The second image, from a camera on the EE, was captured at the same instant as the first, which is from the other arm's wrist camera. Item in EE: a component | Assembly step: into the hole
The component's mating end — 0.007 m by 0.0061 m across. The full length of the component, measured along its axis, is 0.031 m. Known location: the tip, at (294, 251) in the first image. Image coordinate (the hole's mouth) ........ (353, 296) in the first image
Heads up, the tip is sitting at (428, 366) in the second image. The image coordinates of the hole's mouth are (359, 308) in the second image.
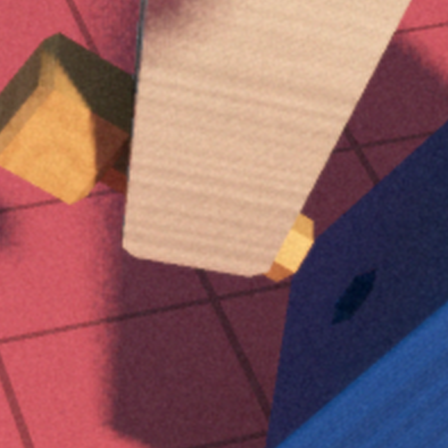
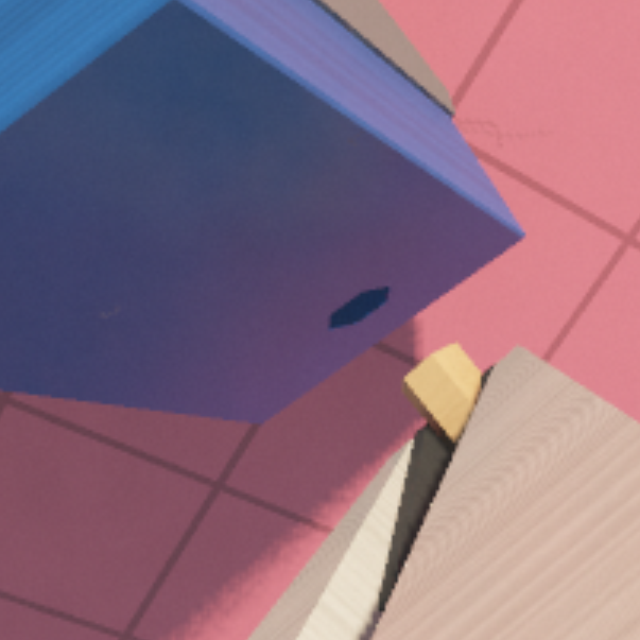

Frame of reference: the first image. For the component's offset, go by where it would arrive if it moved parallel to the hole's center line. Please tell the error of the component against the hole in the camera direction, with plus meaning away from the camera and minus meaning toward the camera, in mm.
-4 mm
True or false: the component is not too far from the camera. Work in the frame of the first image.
True
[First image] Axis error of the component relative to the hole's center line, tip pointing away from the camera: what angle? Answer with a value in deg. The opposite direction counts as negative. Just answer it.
+3
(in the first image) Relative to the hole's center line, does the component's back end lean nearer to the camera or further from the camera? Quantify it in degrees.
Nearer, 3°
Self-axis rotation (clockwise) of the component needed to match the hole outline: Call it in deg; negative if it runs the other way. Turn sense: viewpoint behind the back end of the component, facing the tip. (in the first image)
+3
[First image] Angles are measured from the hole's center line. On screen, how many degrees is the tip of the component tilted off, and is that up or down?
6°, up
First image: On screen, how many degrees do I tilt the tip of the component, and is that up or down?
6°, down
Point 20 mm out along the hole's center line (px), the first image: (198, 181)
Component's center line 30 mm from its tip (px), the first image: (29, 98)
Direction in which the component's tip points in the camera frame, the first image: [0.73, 0.44, 0.52]
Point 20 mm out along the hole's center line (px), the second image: (468, 483)
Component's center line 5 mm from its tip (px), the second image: (462, 408)
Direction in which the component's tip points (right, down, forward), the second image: [-0.63, -0.77, 0.08]
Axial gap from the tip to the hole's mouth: 9 mm
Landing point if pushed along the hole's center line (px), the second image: (378, 285)
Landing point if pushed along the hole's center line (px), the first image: (365, 303)
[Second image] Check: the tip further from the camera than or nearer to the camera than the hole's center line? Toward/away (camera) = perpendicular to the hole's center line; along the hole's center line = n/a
Nearer
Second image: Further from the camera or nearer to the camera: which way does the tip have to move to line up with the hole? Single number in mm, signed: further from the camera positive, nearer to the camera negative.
+3
